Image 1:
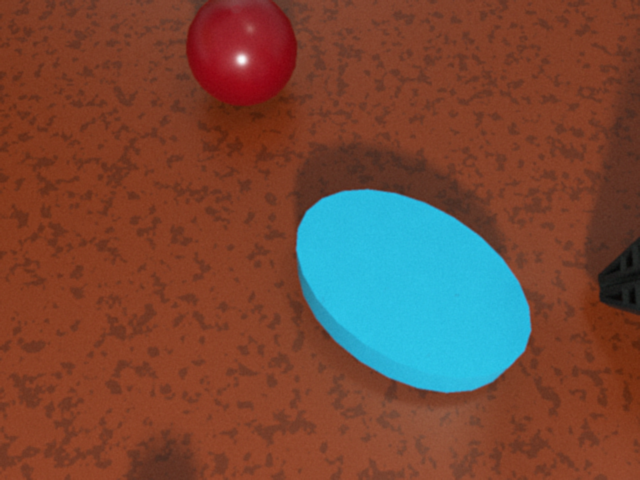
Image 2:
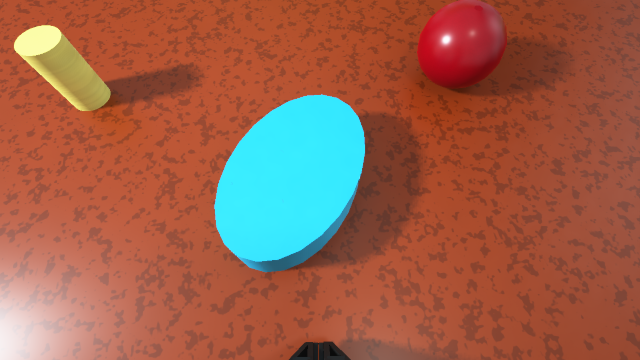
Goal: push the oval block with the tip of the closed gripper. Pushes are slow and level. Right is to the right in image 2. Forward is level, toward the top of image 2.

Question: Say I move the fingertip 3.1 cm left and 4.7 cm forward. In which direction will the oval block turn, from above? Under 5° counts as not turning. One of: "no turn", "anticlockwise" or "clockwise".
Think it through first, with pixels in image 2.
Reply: The push goes from [318, 349] to [258, 245].
In image 2, it goes mostly up.
The center of mass is at [295, 178].
The push's line passes left of the center of mass.
Pushing up, left of the center of mass, turns it clockwise.
Answer: clockwise

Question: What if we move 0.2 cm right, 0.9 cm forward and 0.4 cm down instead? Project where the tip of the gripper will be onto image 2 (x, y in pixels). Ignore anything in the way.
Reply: [323, 328]

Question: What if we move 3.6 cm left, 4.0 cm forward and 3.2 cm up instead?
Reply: [231, 243]

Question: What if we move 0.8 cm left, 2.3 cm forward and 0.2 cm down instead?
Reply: [302, 295]

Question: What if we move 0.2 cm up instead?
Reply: [318, 348]
